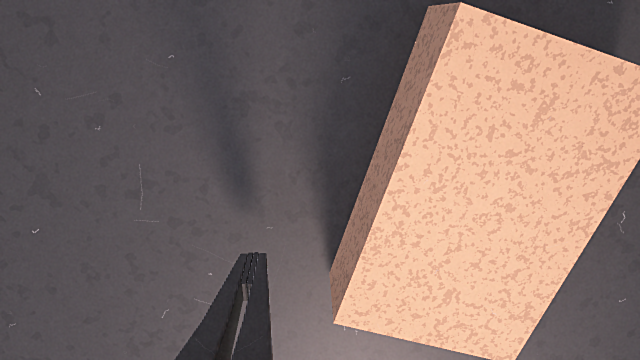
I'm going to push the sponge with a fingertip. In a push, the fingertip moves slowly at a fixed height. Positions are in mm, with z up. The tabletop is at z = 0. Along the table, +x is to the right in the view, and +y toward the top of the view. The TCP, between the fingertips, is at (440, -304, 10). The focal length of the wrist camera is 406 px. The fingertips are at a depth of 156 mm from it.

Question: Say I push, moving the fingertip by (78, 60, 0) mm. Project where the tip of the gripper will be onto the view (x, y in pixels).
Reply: (478, 102)

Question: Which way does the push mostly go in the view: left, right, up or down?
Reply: right

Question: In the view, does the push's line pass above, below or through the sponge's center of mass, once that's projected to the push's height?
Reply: Above it

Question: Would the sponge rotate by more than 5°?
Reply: Yes.

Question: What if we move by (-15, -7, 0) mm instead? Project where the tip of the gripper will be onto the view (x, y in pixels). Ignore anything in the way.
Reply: (217, 275)

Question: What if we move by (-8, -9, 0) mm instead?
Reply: (236, 281)

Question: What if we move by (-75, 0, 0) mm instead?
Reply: (55, 263)

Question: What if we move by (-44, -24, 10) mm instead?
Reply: (139, 330)
